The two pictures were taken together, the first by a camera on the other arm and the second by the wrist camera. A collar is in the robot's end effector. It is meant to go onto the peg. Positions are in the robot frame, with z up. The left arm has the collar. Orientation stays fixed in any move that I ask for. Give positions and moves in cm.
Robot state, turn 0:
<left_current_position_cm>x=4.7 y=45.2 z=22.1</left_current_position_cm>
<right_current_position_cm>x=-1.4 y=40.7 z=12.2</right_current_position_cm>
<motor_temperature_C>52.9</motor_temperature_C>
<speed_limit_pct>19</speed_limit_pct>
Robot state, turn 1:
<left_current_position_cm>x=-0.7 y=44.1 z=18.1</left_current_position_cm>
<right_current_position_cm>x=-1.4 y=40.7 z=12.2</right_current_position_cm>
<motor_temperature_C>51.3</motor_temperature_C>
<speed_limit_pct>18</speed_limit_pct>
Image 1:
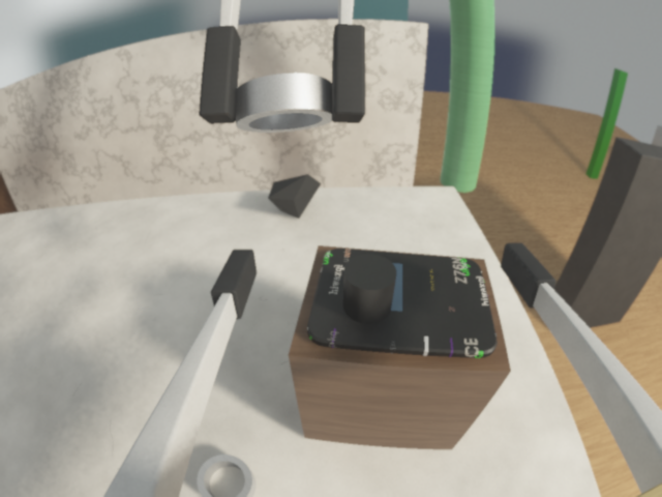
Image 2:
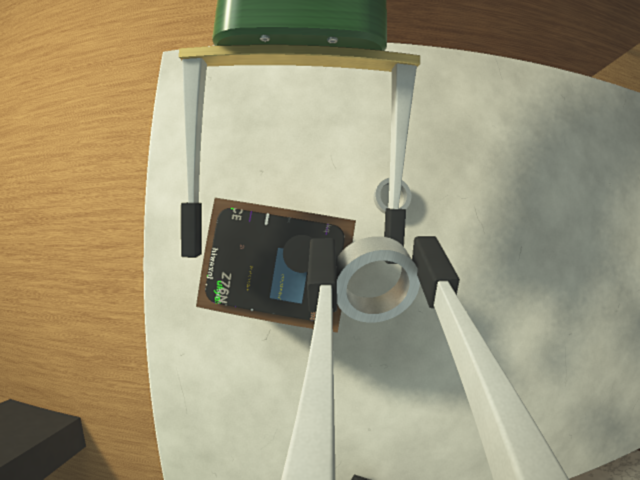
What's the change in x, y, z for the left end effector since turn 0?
x=-5.4 y=-1.1 z=-4.0
